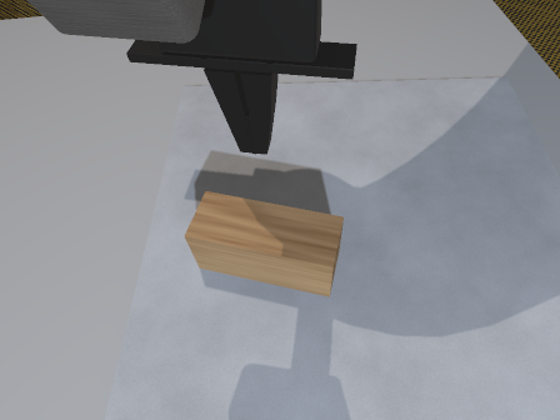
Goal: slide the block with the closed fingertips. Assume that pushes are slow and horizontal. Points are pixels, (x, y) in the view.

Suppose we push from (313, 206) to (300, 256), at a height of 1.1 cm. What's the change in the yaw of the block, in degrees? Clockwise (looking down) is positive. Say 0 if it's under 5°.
26
